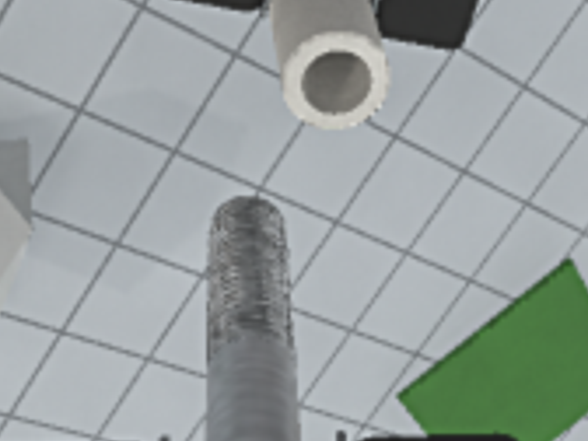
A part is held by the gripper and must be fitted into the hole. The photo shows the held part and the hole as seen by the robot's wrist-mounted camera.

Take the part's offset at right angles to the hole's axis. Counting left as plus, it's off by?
12.2 mm
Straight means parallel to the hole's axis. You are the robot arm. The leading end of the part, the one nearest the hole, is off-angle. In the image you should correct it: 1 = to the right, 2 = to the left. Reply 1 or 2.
2
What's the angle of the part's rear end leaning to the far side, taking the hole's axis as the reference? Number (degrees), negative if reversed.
-6
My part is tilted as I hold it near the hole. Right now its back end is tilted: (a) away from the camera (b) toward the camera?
b
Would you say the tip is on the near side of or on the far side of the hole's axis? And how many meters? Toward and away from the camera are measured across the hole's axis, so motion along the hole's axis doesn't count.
far side, 0.0021 m
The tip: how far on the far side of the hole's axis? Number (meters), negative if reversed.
0.0021
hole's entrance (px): (336, 83)
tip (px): (247, 227)
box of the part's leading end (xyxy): [210, 194, 284, 260]
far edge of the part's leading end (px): (254, 260)
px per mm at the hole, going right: 8.7
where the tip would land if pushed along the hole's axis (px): (235, 117)
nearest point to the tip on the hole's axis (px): (362, 190)
